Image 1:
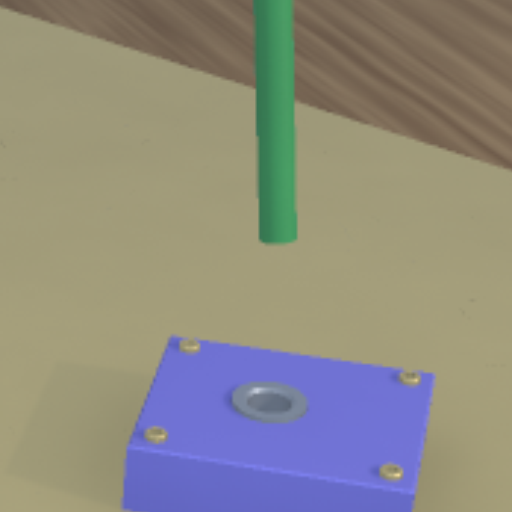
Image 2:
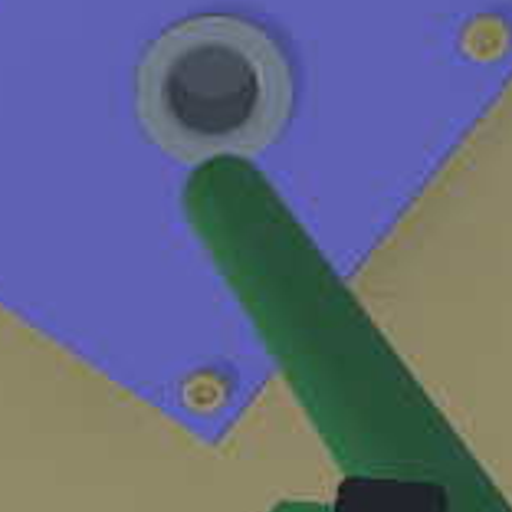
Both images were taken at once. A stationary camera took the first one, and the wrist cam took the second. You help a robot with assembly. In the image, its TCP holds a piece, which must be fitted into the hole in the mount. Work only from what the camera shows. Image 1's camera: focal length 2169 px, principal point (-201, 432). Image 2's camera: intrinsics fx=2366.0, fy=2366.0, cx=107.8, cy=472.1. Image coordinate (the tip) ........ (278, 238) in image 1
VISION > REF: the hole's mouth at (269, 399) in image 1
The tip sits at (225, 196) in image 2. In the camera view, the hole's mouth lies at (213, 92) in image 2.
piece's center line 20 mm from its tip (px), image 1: (276, 150)
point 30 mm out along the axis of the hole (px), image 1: (283, 283)
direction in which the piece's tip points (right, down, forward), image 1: [0.10, 0.92, 0.38]
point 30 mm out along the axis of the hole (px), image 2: (216, 180)
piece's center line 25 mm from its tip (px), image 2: (282, 281)
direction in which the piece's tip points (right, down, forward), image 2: [-0.15, -0.39, 0.91]
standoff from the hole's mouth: 41 mm
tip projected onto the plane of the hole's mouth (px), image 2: (219, 73)
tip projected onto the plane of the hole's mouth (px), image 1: (259, 400)
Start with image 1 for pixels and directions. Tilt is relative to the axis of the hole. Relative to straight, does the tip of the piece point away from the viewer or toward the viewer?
toward
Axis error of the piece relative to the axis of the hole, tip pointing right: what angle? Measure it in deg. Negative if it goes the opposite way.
7
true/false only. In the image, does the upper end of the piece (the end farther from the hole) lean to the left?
true
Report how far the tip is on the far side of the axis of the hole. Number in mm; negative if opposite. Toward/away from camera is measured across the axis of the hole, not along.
-1
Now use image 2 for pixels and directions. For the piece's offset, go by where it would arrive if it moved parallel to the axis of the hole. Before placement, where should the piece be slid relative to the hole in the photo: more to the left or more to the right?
It should be slid more to the left.
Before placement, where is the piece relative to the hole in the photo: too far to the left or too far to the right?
It's too far to the right.
